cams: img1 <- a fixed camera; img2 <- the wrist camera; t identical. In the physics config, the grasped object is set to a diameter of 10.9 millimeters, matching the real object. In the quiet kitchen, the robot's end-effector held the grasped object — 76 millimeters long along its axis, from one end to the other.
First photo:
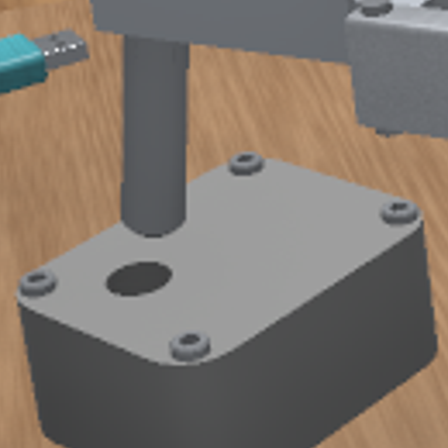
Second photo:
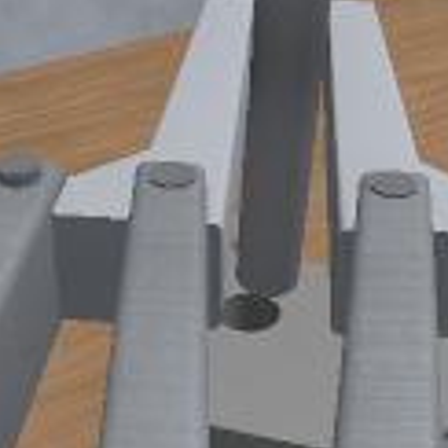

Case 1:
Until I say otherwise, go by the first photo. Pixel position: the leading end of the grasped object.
(153, 225)

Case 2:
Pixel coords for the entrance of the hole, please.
(138, 278)

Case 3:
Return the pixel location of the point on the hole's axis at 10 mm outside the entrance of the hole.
(130, 226)

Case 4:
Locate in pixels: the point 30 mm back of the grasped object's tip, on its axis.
(155, 65)

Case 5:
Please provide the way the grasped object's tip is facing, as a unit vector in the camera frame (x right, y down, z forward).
[-0.03, 0.94, 0.33]

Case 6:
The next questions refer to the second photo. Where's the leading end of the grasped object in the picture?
(266, 280)

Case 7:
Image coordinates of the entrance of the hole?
(248, 312)

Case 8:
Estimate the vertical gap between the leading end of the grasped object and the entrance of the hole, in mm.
8.9 mm

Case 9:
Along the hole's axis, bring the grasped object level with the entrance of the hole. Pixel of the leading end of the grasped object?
(265, 321)

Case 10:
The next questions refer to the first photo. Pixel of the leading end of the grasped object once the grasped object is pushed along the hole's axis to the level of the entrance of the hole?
(160, 272)

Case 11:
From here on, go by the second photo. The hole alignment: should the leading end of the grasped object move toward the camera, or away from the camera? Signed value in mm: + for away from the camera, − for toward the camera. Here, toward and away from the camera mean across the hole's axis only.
2.5

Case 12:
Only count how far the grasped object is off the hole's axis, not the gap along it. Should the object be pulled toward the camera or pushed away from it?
pushed

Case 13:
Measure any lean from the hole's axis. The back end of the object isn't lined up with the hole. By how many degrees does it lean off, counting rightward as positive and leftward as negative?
+2.2°

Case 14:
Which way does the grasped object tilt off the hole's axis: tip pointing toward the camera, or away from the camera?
away

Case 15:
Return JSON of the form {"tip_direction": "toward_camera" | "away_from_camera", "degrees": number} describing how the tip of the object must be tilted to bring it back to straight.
{"tip_direction": "toward_camera", "degrees": 9.4}

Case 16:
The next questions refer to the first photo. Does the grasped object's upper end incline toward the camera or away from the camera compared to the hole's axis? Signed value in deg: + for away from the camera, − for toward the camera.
-3.8
